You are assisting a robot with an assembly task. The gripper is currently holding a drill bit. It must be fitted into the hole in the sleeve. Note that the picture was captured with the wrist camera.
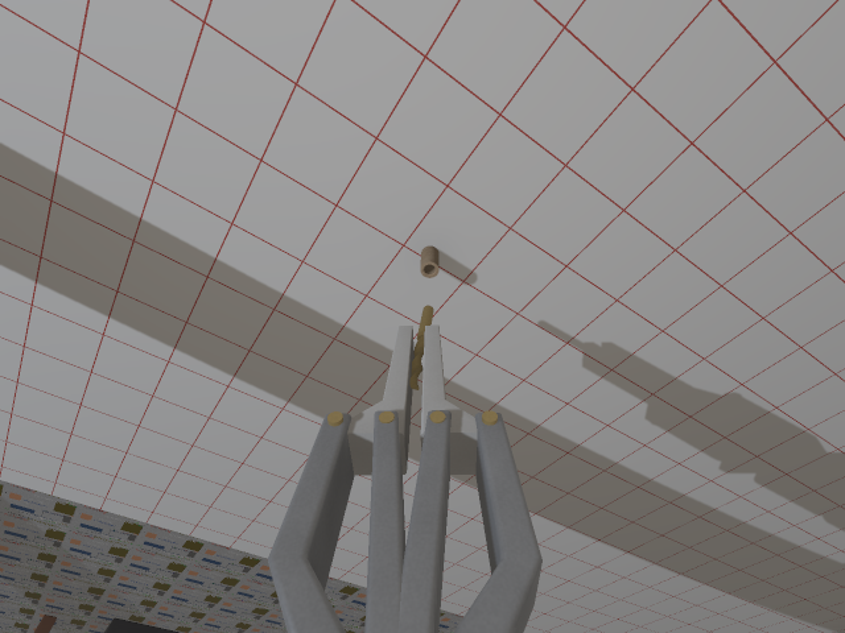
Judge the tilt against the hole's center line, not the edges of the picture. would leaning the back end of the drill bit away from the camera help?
yes

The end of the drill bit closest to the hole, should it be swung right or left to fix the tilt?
It should be swung left.
